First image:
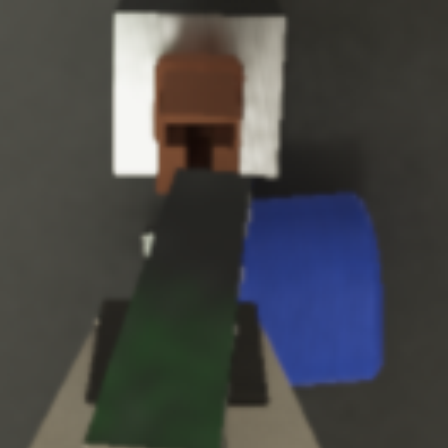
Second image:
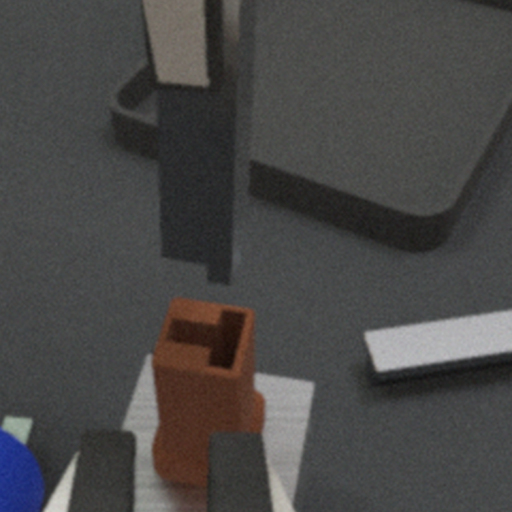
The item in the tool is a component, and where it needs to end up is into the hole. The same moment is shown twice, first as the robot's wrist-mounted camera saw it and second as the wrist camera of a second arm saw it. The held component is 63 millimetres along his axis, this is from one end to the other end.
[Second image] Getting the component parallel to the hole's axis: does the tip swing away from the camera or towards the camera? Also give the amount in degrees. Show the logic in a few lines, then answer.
Tip at (202, 256)
20 mm back along its center line: (202, 148)
If it were straight, that would be at (196, 158)
The difference has a component of 9.5 px away from the camera
At about 4.62 px/mm, that's 9.5 / 4.62 = 2.1 mm
Its back end leans asin(2.1 / 20) = 6° that way, so its tip points towards the camera
Answer: 6 degrees away

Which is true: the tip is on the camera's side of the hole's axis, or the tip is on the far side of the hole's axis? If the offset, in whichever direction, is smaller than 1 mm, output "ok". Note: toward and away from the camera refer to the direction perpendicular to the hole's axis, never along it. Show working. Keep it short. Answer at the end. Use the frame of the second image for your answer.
The second image: tip at (202, 256), hole at (204, 334)
The first image: tip at (213, 205), hole at (199, 156)
Let g be the gap along the axis, d the offset away from the second image's camera, and s the offset to the right in the second image
s ≈ 0.4 mm
In the second image it looks 11.9 mm out along the axis: 0.63 g + 0.78 d = 11.9
In the first image it looks 2.0 mm across the axis (right is positive): -0.97 d - 0.23 s = 2.0
Solving: g = 21.6 mm, d = -2.2 mm
Answer: Camera's side

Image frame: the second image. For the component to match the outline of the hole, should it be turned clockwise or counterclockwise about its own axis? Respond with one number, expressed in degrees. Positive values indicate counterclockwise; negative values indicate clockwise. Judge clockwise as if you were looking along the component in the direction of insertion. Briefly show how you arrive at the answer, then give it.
Across its tip, its midline runs from (165, 250) to (239, 262)
Matched to the hole, that would run from (165, 250) to (239, 262)
So it's rolled about 0°
Answer: 0
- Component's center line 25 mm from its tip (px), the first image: (195, 287)
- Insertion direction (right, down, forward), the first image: [-0.03, -0.30, 0.95]
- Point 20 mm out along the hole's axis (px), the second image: (199, 254)
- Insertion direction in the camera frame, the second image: [0.03, 0.73, 0.68]
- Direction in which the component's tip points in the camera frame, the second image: [-0.01, 0.80, 0.60]
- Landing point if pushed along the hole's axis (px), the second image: (207, 344)
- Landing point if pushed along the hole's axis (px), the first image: (210, 151)
